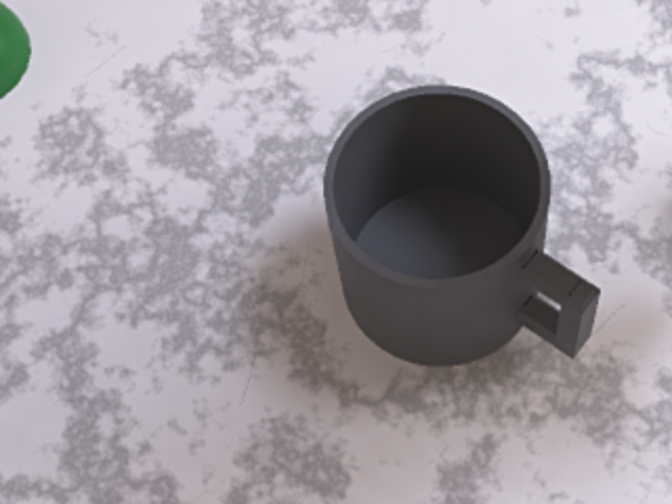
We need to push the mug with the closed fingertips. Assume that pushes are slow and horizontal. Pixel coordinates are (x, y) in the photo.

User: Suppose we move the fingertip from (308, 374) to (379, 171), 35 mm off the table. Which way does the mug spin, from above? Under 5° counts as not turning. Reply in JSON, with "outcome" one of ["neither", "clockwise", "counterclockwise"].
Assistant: {"outcome": "clockwise"}

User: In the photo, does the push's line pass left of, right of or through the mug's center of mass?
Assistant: Left of it

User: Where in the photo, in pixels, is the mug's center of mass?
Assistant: (451, 247)
